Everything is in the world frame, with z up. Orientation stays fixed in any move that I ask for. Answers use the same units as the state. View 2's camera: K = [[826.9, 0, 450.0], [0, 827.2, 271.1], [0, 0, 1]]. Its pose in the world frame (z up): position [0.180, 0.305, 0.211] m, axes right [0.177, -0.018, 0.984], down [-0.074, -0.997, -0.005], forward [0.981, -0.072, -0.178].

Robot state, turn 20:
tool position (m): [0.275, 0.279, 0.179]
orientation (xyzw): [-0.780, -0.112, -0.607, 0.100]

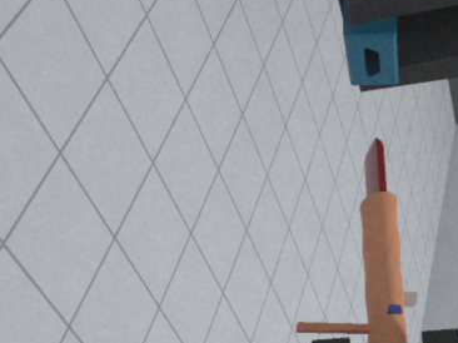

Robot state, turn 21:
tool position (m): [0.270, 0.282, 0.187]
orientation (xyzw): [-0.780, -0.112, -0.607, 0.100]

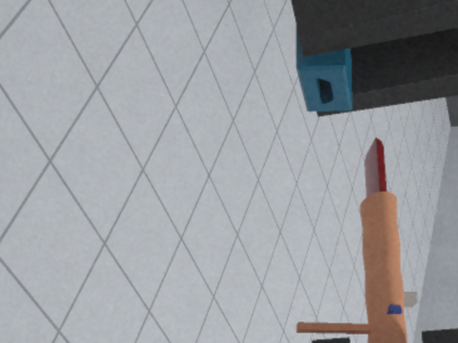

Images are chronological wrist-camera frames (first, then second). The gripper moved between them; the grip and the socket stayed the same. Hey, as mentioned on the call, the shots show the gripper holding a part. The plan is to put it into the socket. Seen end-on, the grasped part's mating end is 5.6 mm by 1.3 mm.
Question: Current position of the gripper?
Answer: [0.270, 0.282, 0.187]
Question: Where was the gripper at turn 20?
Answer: [0.275, 0.279, 0.179]
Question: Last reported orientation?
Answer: [-0.780, -0.112, -0.607, 0.100]
